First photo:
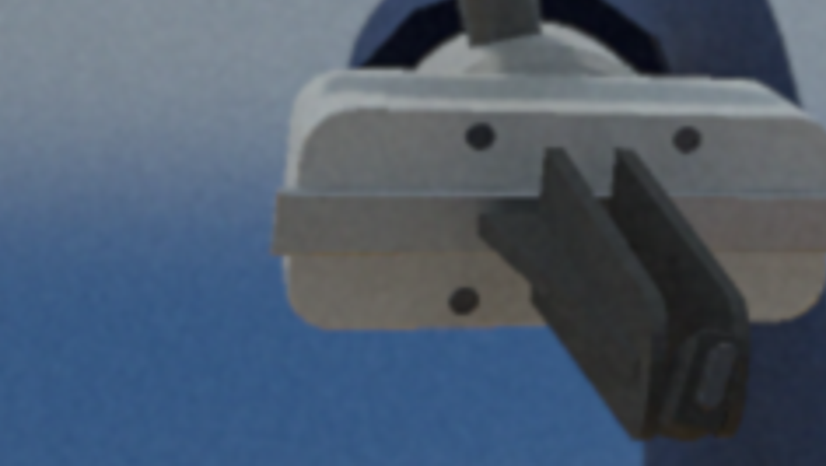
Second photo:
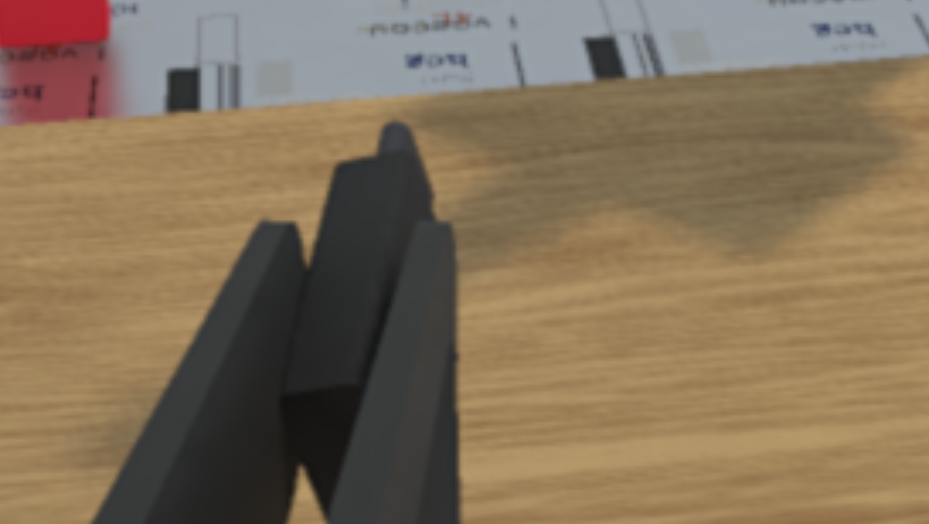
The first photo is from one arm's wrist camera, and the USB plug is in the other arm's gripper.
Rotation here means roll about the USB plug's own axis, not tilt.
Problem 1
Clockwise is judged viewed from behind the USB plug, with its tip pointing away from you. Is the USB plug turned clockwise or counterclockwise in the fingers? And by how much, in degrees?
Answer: counterclockwise, 15°

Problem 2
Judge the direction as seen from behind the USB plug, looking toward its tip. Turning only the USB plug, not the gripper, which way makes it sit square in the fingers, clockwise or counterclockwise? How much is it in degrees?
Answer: clockwise, 15°
